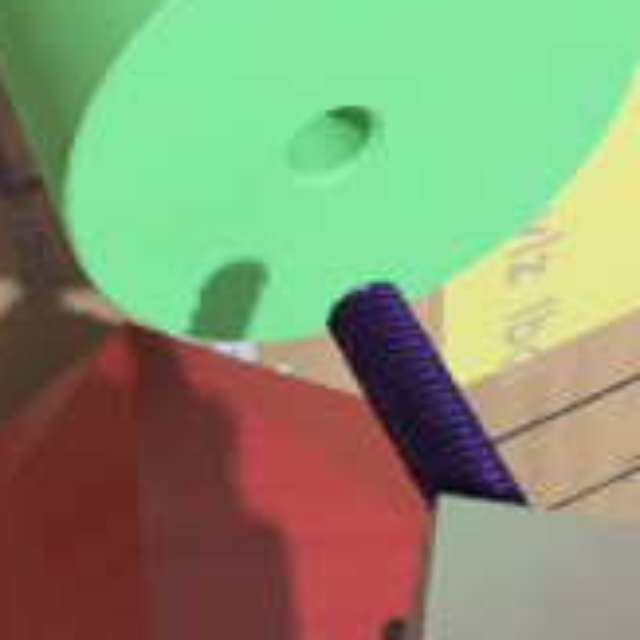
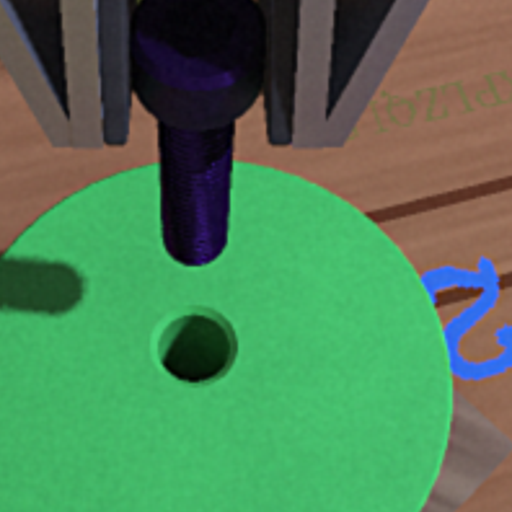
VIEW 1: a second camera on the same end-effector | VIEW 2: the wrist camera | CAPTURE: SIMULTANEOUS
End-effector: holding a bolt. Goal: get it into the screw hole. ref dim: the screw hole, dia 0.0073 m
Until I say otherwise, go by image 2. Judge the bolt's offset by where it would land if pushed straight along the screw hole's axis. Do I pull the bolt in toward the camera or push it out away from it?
Pull it in toward the camera, 4.8 mm.
